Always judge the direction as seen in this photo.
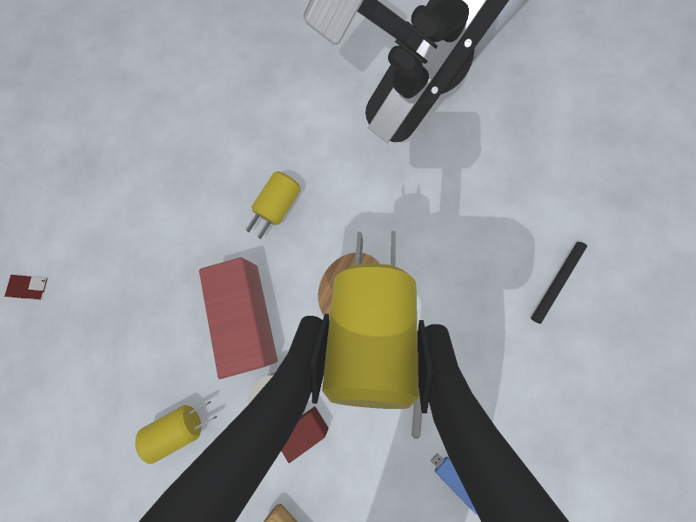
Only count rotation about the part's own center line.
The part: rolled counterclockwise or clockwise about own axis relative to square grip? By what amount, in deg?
6 degrees counterclockwise
